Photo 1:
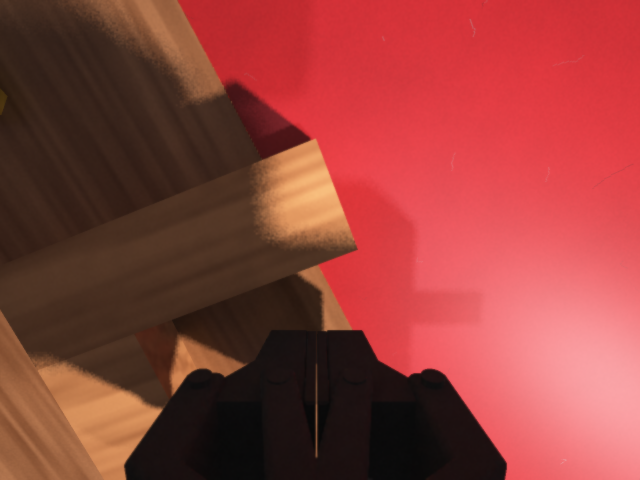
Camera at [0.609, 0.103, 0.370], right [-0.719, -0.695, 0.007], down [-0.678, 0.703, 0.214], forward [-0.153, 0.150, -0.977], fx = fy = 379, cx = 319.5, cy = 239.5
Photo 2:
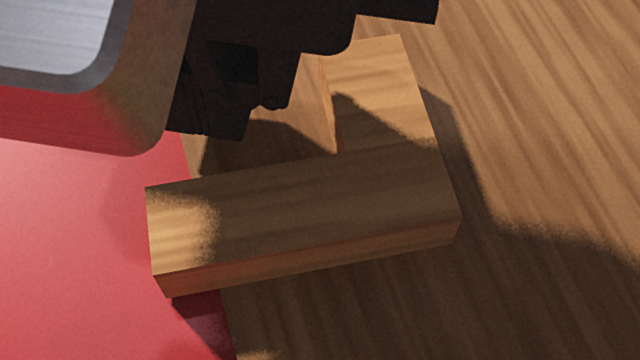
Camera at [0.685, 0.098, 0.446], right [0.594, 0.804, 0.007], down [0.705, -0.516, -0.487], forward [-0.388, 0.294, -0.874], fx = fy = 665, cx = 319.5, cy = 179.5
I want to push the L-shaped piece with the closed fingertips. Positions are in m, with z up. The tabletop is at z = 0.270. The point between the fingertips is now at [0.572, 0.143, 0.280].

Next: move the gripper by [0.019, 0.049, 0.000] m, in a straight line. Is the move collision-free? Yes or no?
No

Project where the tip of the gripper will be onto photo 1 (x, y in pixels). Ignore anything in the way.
[144, 441]
